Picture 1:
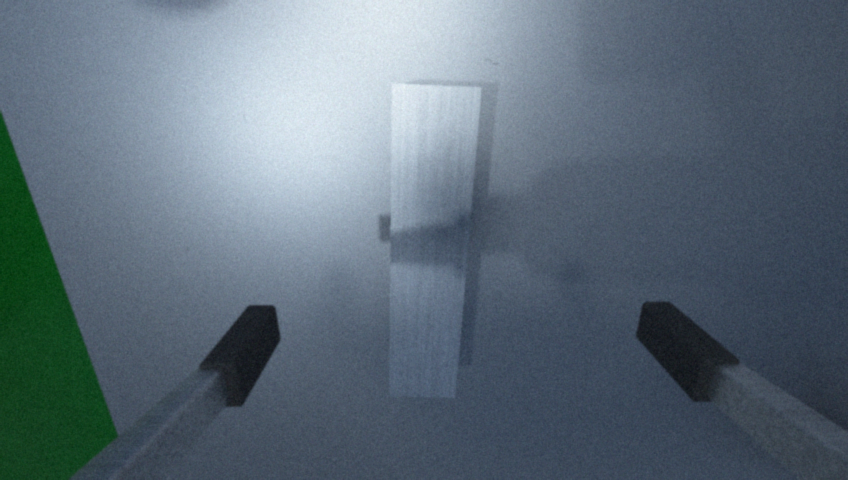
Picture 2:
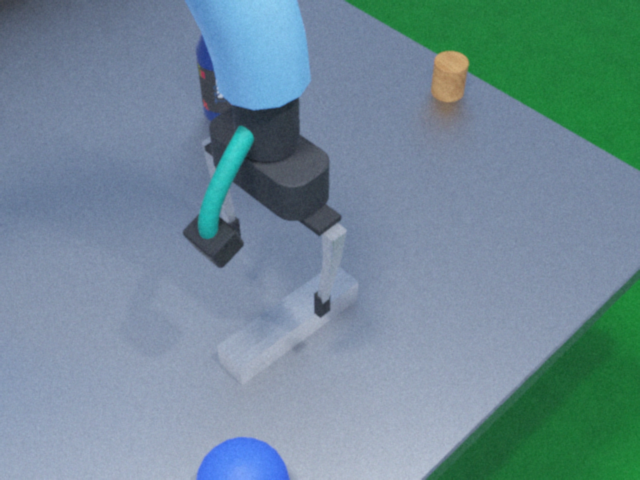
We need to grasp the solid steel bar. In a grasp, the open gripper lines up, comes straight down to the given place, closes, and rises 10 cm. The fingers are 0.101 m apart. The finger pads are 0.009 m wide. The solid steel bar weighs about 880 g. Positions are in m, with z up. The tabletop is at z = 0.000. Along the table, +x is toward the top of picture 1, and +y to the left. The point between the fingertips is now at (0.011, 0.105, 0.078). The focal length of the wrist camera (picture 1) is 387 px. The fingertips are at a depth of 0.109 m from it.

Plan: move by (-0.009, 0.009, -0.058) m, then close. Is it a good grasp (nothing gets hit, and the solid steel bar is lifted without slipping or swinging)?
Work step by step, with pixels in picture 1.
Open fingertips: (306, 265) and (541, 263)
Their height above the table: 0.020 m
Way in: clear.
The fingers overlap it by 0.006 m from their tips.
Width at the pads: 0.031 m
Once gripped, the pads press on it head-on.
Weight: about 880 g
Center of mass: (427, 252), 0.002 m horizontally from the middle of where it's gripped
The pads can hold that.
Answer: Yes
